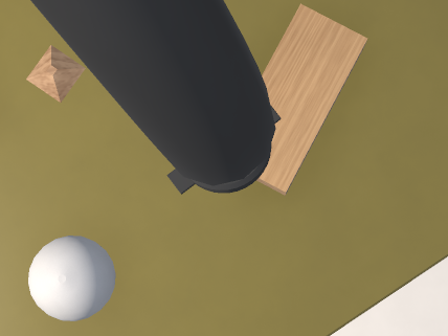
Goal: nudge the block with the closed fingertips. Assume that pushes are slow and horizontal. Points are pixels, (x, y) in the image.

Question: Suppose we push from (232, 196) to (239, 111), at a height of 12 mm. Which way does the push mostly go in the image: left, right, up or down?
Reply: up

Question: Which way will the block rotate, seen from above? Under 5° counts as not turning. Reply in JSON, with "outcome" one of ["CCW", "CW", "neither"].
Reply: {"outcome": "CW"}
